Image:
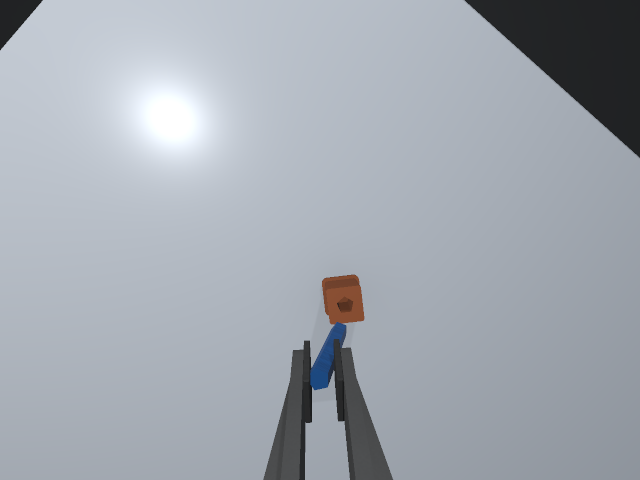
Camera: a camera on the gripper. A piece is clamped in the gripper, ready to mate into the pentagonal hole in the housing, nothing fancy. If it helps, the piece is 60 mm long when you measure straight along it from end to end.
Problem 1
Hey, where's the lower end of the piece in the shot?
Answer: (339, 329)
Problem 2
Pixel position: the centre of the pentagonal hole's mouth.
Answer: (345, 305)
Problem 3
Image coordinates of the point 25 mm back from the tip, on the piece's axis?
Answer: (332, 346)
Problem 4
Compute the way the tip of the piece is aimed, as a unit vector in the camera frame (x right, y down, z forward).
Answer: [0.18, -0.04, 0.98]
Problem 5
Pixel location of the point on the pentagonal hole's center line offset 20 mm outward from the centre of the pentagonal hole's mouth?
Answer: (348, 313)
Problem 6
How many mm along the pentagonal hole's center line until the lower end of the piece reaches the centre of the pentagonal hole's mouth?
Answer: Unclear from nearly end-on: roughly 10 to 34 mm. A side view would settle it.
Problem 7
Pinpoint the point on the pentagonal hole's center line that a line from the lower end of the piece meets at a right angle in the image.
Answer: (348, 315)
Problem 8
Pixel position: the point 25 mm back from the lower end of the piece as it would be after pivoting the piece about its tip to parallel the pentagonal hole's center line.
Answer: (342, 345)
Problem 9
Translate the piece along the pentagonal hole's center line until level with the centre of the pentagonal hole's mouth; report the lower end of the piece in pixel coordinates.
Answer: (336, 317)
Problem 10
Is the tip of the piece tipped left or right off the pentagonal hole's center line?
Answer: Right
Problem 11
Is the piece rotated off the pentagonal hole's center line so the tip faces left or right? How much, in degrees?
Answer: 11 degrees right
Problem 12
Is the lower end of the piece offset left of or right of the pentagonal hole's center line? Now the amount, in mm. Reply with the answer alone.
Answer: 5 mm left
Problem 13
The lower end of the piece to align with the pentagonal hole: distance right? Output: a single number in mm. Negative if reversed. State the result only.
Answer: 5
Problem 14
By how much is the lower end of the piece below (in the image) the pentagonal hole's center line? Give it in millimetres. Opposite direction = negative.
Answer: 7
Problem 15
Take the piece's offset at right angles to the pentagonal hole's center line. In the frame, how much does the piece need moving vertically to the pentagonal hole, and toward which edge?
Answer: 7 mm, toward the top edge
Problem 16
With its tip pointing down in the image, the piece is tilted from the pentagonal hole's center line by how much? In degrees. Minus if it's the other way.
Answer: -1
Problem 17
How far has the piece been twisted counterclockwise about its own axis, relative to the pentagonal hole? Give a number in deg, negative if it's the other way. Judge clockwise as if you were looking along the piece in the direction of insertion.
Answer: 11
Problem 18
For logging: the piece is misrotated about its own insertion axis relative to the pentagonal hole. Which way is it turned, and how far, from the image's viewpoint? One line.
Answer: counterclockwise 11 degrees
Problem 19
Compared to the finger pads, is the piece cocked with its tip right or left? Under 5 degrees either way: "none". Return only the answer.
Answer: Right
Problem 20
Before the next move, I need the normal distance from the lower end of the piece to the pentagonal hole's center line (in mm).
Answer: 9
